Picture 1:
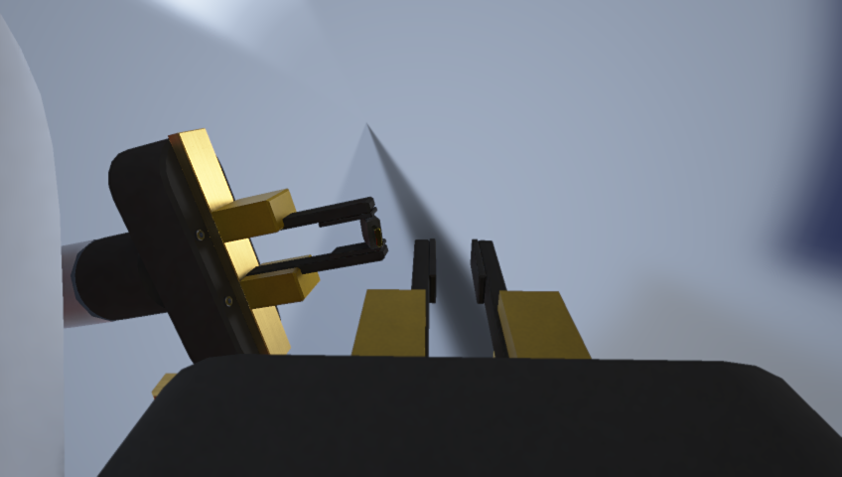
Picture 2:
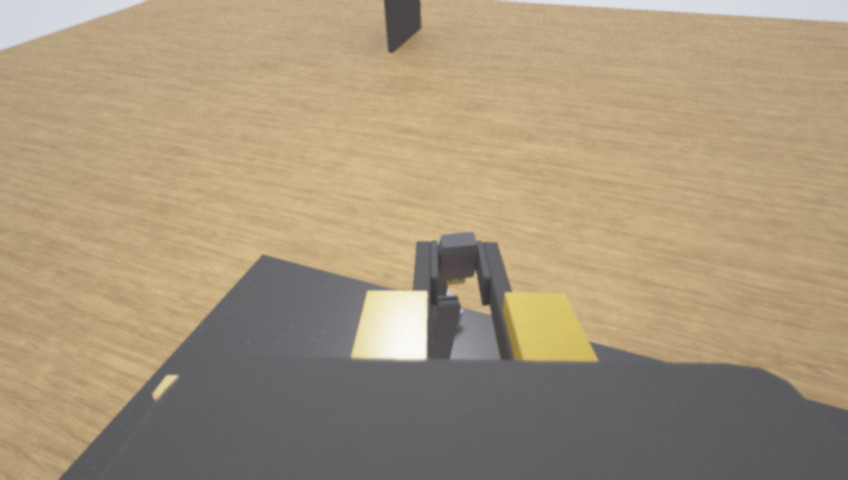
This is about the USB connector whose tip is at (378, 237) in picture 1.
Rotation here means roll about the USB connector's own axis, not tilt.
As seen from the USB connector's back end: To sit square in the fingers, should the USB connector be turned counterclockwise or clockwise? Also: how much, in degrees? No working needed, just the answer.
7 degrees clockwise

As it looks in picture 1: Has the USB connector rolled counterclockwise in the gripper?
no

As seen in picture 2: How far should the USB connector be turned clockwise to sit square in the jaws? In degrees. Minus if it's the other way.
7
